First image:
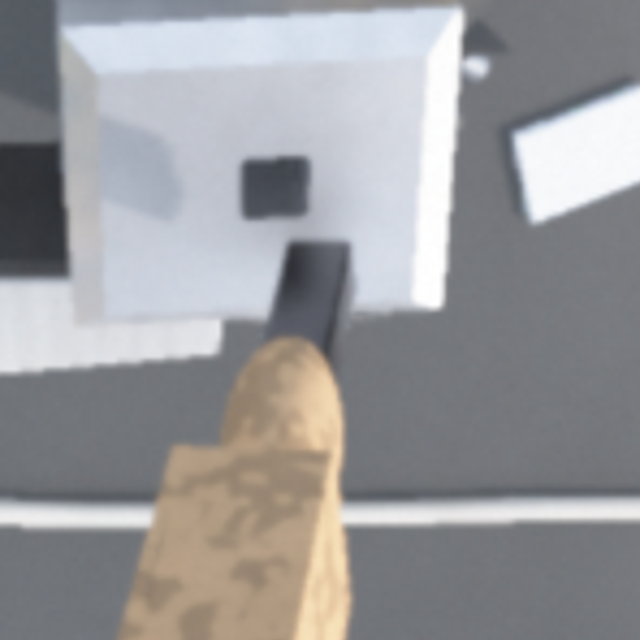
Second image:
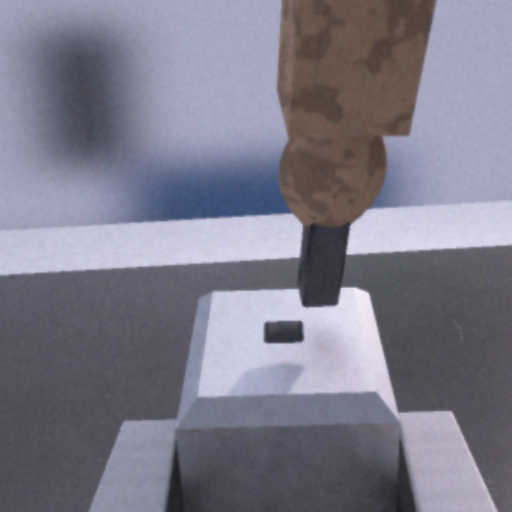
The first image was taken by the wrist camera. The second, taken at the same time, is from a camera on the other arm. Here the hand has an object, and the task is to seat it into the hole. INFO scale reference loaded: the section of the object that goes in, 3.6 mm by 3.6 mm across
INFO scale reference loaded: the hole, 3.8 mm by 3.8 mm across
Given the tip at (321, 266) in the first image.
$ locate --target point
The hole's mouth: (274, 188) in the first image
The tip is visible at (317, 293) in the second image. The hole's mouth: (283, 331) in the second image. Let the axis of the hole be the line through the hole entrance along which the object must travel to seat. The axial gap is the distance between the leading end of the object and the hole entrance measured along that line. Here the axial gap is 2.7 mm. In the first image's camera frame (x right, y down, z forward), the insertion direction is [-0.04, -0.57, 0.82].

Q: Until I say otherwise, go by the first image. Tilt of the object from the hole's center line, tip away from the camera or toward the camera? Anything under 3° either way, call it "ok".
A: ok
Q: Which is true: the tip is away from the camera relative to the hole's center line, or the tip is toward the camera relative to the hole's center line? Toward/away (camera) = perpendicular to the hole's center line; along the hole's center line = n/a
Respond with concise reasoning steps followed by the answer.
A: The first image: tip at (321, 266), hole at (274, 188)
The second image: tip at (317, 293), hole at (283, 331)
Let g be the gap along the axis, d the offset away from the first image's camera, and s the offset to the right in the first image
s ≈ 1.4 mm
In the first image it looks 4.7 mm out along the axis: 0.5 g + 0.86 d - 0.01 s = 4.7
In the second image it looks 3.5 mm out along the axis: 0.83 g + 0.13 d + 0.54 s = 3.5
Solving: g = 2.7 mm, d = 3.9 mm
Answer: away
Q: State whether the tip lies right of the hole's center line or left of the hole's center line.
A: right
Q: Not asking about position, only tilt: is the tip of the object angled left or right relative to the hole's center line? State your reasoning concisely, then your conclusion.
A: Tip at (321, 266)
20 mm back along its center line: (265, 515)
If it were straight, that would be at (380, 492)
The difference has a component of 118.3 px left
At about 21.68 px/mm, that's 118.3 / 21.68 = 5.5 mm
Its tail end leans asin(5.5 / 20) = 16° that way, so its tip points right
Answer: right
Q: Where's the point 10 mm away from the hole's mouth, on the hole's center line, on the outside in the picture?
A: (298, 285)
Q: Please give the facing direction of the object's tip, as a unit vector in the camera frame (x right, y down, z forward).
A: [0.22, -0.62, 0.75]
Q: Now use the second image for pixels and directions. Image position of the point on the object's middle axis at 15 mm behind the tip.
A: (333, 169)
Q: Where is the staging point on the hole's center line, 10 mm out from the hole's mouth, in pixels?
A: (280, 238)
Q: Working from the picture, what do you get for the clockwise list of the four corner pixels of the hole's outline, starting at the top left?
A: (263, 321), (302, 320), (304, 342), (263, 343)
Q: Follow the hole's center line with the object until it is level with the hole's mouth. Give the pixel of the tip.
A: (317, 317)
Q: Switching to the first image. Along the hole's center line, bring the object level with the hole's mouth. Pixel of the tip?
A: (314, 240)
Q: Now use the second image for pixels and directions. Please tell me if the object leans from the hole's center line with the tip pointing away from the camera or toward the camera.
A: away
